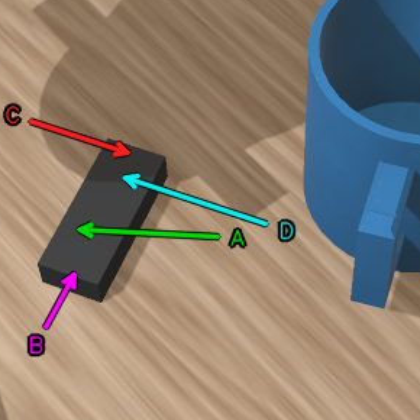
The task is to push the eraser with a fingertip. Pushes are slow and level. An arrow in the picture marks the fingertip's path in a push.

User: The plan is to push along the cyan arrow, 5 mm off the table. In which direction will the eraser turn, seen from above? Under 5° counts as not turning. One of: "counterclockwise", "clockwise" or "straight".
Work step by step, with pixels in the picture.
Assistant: The push goes from [266, 223] to [125, 177].
In the picture, it goes mostly left.
The center of mass is at [104, 218].
The push's line passes above the center of mass.
Pushing left, above the center of mass, turns it counterclockwise.
Answer: counterclockwise
